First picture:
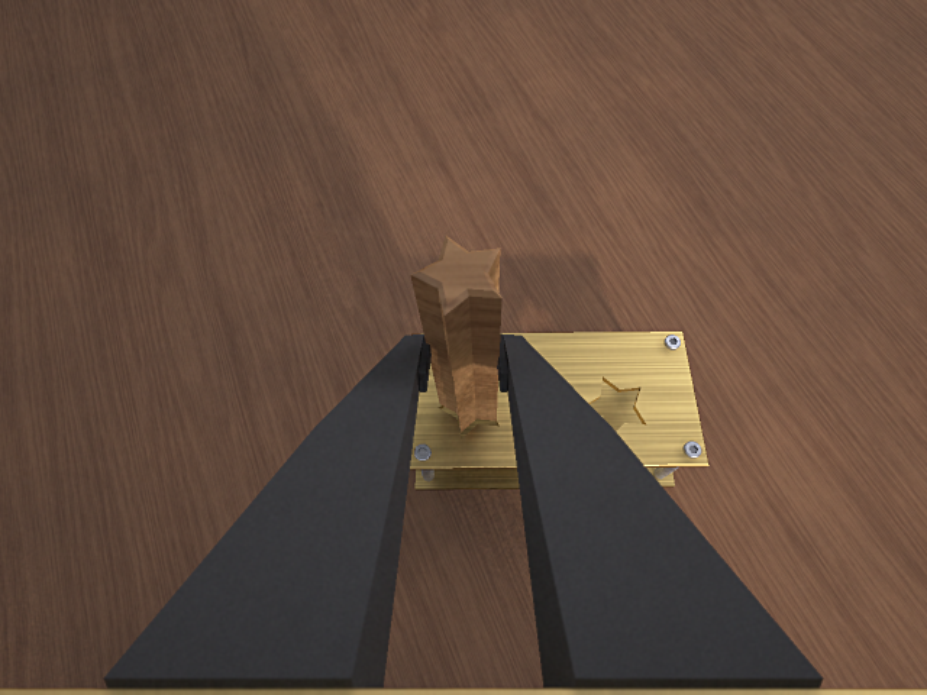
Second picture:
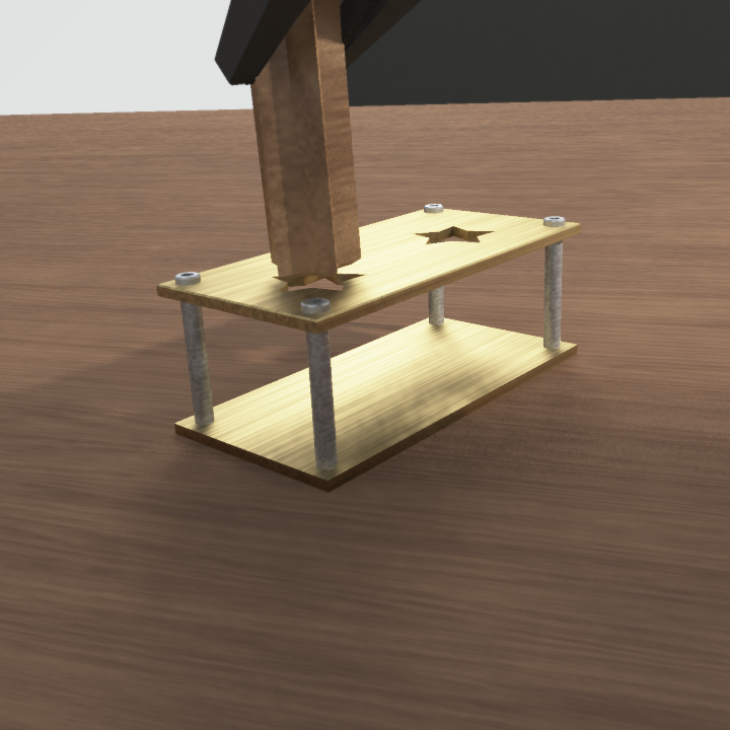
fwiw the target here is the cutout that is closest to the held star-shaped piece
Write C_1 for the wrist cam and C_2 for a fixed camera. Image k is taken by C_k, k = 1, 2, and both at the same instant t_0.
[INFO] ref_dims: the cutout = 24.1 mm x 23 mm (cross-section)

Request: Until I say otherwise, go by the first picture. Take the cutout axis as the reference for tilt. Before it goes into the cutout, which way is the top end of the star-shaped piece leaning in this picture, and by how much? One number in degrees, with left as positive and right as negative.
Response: 2.2°
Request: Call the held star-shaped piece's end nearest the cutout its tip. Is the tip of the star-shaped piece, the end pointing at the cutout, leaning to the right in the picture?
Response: Yes
